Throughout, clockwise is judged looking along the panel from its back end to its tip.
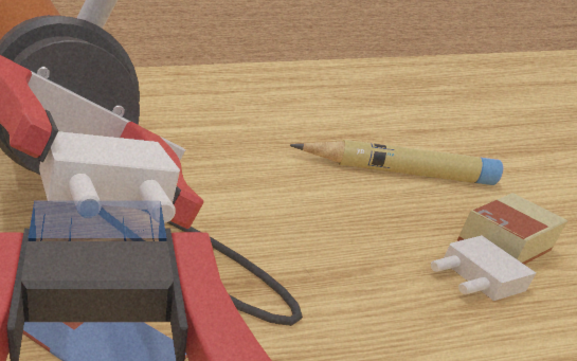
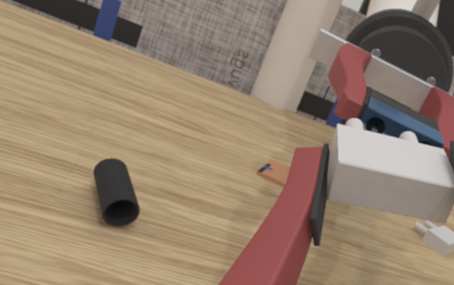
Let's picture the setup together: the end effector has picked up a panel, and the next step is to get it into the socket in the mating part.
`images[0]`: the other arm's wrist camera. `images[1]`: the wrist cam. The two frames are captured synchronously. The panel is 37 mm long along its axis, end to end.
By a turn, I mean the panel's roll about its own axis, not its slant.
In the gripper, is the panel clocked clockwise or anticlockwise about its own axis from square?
clockwise

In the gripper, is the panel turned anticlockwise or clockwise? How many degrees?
19° clockwise
